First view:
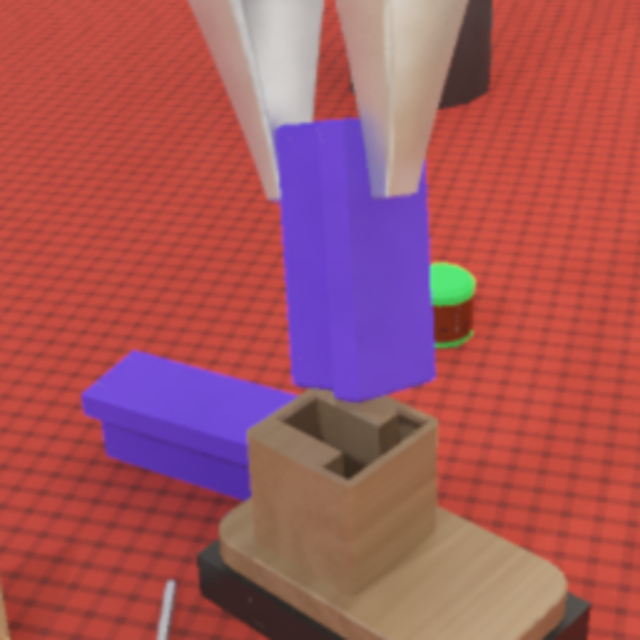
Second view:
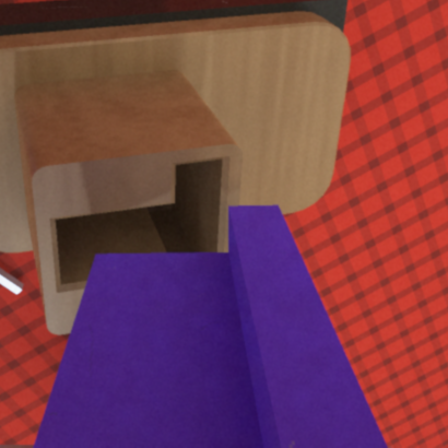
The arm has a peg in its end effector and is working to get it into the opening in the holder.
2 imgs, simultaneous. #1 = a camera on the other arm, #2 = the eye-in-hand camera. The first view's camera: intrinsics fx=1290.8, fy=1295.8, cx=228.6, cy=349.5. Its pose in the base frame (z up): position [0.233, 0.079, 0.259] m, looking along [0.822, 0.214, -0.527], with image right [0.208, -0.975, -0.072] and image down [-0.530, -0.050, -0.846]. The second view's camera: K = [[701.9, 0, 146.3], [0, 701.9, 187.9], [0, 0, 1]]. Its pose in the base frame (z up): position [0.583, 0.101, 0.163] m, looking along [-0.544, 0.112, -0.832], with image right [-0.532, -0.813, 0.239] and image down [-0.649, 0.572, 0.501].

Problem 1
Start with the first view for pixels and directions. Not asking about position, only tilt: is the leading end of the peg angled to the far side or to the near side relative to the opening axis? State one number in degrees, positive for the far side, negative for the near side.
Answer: -22

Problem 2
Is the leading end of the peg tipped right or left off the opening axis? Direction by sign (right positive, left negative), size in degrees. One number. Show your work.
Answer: Leading end at (353, 387)
50 mm back along its center line: (341, 190)
If it were straight, that would be at (348, 209)
The difference has a component of 6.2 px left
At about 4.16 px/mm, that's 6.2 / 4.16 = 1.5 mm
Its tail end leans asin(1.5 / 50) = 2° that way, so its leading end points right
So: 2

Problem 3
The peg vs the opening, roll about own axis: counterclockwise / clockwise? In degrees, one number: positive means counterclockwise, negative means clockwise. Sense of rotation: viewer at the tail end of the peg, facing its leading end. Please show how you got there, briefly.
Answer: Across its leading end, its midline runs from (314, 382) to (395, 392)
Matched to the opening, that would run from (314, 382) to (395, 392)
So it's rolled about 0°
So: 0

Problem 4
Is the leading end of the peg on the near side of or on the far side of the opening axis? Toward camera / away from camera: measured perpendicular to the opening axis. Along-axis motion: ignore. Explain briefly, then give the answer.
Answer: The first view: leading end at (353, 387), opening at (341, 427)
The second view: leading end at (186, 288), opening at (141, 244)
Let g be the gap along the axis, d the offset away from the first view's camera, and s the offset to the right in the first view
s ≈ 3.3 mm
In the first view it looks 9.9 mm out along the axis: 0.81 g + 0.58 d = 9.9
In the second view it looks 9.8 mm out along the axis: 0.61 g - 0.72 d - 0.32 s = 9.8
Solving: g = 14.3 mm, d = -2.9 mm
So: near side

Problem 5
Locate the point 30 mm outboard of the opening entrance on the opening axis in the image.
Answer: (338, 329)

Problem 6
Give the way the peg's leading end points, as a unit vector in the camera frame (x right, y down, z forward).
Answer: [0.07, 0.98, 0.16]

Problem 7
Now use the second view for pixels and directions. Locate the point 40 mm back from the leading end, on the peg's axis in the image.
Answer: (189, 433)

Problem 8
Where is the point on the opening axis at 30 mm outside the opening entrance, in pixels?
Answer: (188, 358)

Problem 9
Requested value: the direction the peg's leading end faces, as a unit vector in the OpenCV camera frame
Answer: [0.05, -0.27, 0.96]

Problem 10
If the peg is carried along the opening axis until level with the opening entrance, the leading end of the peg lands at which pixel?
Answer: (164, 240)

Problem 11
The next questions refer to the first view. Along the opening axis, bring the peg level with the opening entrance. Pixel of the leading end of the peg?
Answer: (354, 433)
